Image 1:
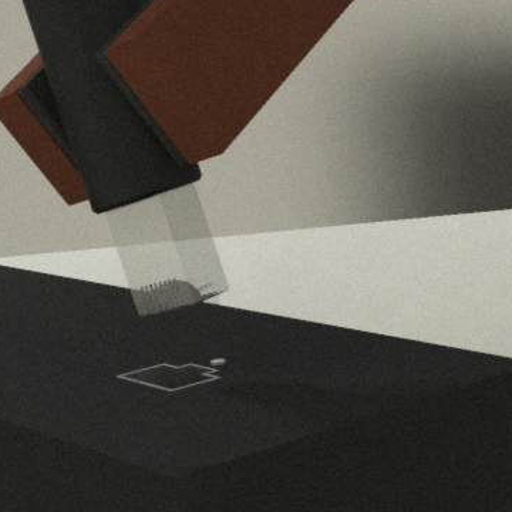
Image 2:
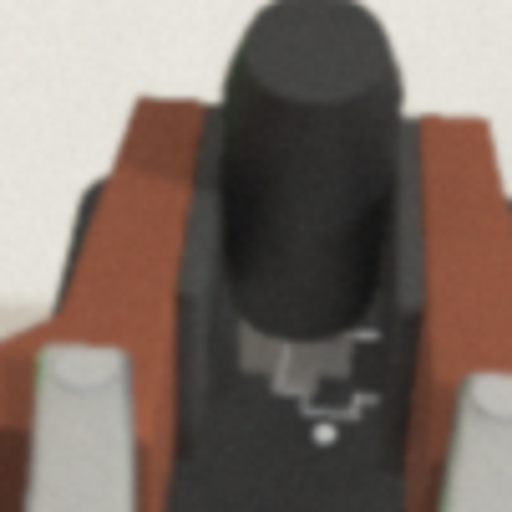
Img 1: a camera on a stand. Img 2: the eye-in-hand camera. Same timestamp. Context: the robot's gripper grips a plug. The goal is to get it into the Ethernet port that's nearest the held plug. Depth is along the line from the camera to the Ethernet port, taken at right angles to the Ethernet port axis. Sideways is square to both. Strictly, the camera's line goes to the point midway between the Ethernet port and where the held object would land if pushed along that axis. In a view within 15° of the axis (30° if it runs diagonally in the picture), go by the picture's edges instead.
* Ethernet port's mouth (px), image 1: (167, 377)
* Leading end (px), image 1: (184, 304)
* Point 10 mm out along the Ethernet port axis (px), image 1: (161, 304)
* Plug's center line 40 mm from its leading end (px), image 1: (89, 19)
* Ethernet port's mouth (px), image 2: (337, 364)
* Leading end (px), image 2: (296, 348)
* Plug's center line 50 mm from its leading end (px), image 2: (314, 74)
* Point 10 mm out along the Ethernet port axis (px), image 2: (319, 330)
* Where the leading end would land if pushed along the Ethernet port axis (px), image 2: (315, 380)
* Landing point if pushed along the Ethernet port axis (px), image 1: (190, 376)
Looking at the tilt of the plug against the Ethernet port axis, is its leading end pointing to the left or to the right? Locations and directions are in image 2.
Left
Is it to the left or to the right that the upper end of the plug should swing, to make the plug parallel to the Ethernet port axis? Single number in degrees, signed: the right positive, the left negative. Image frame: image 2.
-15
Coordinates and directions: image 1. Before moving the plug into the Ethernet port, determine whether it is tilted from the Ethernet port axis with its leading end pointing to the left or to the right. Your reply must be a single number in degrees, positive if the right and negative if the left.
13
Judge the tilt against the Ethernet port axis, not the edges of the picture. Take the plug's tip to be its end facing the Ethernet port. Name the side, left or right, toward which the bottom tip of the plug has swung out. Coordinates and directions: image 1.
right
